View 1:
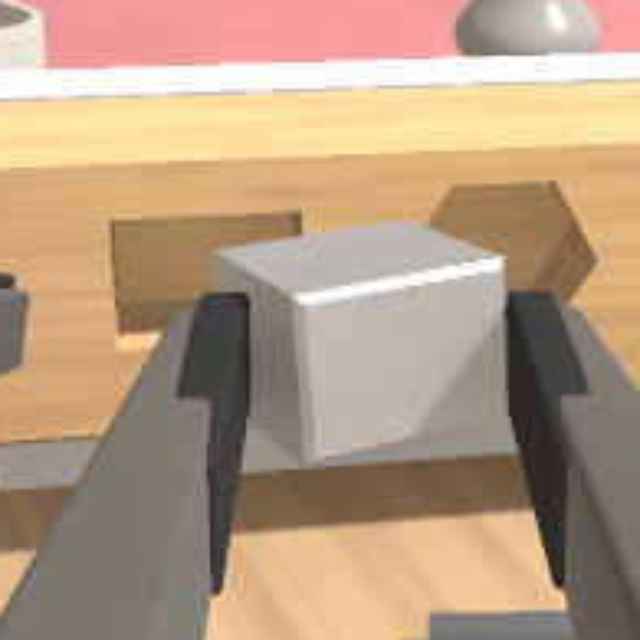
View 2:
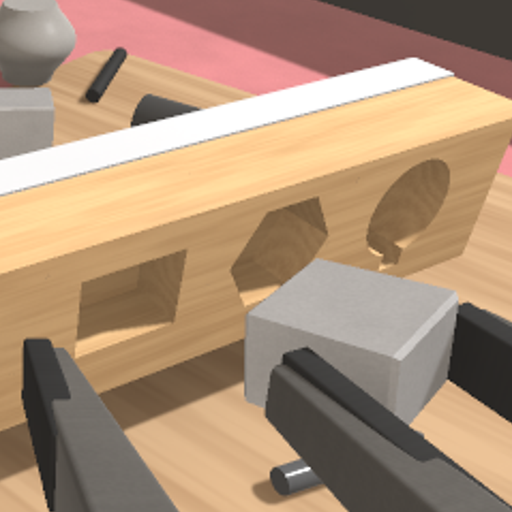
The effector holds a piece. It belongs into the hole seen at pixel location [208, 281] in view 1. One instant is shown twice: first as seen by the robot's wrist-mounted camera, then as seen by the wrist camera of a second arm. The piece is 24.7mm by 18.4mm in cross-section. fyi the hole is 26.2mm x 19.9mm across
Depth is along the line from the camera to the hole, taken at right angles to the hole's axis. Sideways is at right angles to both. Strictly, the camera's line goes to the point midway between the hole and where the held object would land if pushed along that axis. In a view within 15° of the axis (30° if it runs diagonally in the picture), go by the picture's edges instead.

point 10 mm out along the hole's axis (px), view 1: [211, 314]
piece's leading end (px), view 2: [277, 327]
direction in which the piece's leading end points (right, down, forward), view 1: [-0.44, -0.16, 0.88]

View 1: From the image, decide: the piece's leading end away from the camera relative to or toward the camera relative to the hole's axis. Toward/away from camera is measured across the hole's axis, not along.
toward
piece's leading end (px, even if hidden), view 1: [313, 306]
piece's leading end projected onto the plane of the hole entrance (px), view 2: [182, 252]
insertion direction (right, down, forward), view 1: [-0.16, -0.39, 0.91]
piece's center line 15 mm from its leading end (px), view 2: [358, 351]

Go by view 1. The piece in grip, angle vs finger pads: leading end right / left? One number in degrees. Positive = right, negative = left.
-24
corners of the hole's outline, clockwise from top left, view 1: [108, 220], [301, 211], [302, 338], [117, 350]
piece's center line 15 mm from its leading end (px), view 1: [366, 336]

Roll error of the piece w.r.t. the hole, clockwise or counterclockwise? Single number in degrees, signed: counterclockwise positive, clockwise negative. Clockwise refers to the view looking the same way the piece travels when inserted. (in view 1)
1
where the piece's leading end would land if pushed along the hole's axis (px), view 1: [292, 216]
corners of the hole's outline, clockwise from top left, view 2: [81, 282], [187, 248], [174, 322], [74, 358]

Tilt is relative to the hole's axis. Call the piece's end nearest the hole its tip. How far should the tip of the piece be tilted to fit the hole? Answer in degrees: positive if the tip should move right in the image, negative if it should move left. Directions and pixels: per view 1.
+18°

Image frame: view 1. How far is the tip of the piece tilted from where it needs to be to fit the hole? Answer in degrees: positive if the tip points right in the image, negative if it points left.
-18°
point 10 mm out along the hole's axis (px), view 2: [160, 330]
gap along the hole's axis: 27.7 mm

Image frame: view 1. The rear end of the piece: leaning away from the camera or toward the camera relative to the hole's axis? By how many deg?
10 deg toward

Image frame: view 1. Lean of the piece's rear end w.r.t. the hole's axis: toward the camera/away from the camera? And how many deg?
10 deg toward
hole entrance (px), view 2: [130, 303]

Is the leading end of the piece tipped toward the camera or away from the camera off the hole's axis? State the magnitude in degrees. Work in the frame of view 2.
3 deg toward

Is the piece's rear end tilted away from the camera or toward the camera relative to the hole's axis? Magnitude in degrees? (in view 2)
3 deg away
